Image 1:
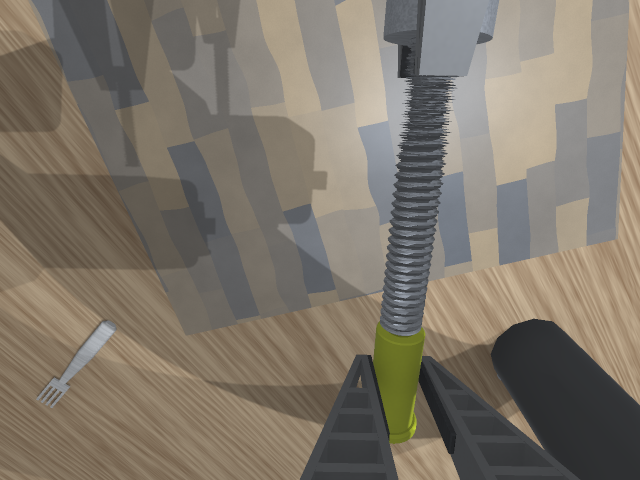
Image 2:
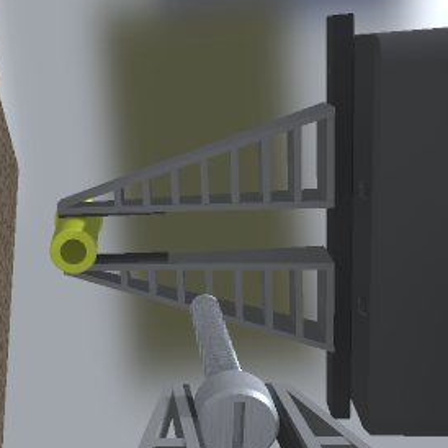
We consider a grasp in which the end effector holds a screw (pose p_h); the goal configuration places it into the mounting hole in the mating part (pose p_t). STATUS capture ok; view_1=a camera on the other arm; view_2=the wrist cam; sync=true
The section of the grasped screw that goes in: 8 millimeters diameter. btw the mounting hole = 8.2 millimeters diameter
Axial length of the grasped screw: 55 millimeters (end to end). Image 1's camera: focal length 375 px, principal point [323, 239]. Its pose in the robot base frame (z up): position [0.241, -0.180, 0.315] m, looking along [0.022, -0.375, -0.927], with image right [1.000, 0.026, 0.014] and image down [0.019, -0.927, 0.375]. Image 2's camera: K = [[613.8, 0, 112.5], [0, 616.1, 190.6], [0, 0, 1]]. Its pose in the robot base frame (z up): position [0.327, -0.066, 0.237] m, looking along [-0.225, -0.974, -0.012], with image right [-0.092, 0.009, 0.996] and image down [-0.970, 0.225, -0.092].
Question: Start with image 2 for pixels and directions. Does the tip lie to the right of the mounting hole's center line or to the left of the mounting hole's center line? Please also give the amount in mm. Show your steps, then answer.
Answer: Tip at [204, 307], mounting hole at [73, 251]
Gap along the axis ≈ 26.5 mm
Pushed straight in, it lands at [191, 272]
Its miss has a component of 114.9 px right
Scale that way ≈ 3.22 px/mm
Offset = 114.9 / 3.22 = 35.7 mm
Final answer: right, 35.7 mm
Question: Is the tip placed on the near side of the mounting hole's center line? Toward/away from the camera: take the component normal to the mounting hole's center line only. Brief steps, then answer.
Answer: Image 2: tip at [204, 307], mounting hole at [73, 251]
Image 1: tip at [400, 324], mounting hole at [400, 329]
Let g be the gap along the axis, d the offset away from image 2's camera, and s the offset to the right in image 2
s ≈ 35.7 mm
In image 2 it looks 9.0 mm out along the axis: 0.32 g + 0.91 d - 0.27 s = 9.0
In image 1 it looks 0.8 mm out along the axis: 0.83 g - 0.17 d - 0.54 s = 0.8
Solving: g = 26.5 mm, d = 11.2 mm
Final answer: no
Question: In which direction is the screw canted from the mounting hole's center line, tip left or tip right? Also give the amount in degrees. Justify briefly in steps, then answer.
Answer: Tip at [204, 307]
50 mm back along its center line: [234, 412]
If it were straight, that would be at [244, 414]
The difference has a component of 10.5 px left
At about 5.25 px/mm, that's 10.5 / 5.25 = 2.0 mm
Its back end leans asin(2.0 / 50) = 2° that way, so its tip points right
Final answer: right, 2 degrees
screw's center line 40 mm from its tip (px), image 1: [428, 97]
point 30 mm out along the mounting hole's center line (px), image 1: [411, 237]
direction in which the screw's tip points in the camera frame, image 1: [-0.04, 0.94, 0.34]
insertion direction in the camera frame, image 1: [-0.03, 0.93, 0.37]
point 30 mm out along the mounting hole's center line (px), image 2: [67, 288]
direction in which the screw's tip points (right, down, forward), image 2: [0.03, -0.22, 0.98]
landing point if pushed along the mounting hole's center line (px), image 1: [387, 429]
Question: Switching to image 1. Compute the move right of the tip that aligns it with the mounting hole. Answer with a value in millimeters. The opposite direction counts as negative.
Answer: 0.2
